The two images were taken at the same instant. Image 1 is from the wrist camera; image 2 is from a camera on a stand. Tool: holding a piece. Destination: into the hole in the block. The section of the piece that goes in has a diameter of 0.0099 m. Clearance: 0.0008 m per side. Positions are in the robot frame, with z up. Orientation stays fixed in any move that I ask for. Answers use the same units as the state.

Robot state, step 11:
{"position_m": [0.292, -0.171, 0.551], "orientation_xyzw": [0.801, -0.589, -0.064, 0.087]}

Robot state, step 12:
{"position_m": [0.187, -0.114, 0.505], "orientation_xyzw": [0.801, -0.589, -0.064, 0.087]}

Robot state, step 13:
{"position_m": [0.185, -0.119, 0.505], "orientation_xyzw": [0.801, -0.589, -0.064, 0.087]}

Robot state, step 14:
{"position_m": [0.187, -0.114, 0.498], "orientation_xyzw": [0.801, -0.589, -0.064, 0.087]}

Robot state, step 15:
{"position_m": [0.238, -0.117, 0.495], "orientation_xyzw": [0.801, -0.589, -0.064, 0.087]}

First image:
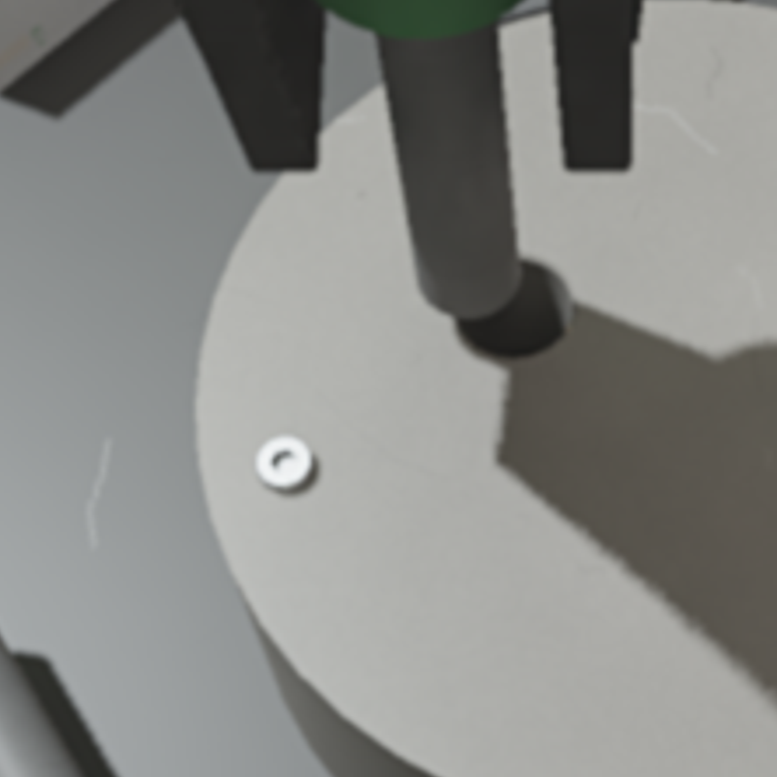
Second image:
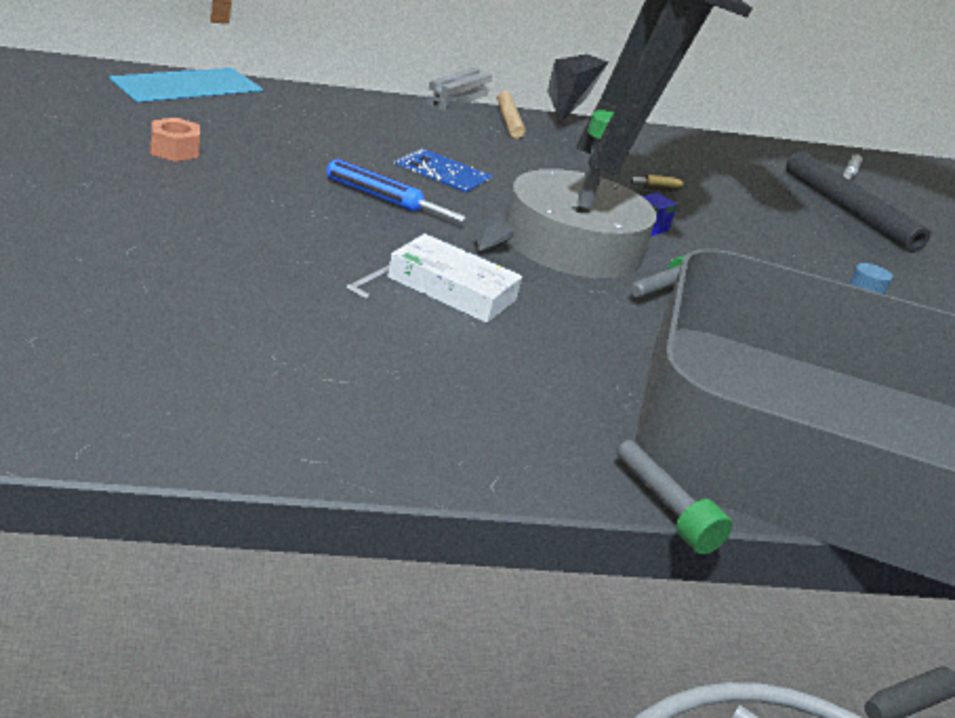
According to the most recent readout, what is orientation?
[0.801, -0.589, -0.064, 0.087]
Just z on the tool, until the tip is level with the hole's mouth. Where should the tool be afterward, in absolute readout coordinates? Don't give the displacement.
[0.238, -0.117, 0.491]
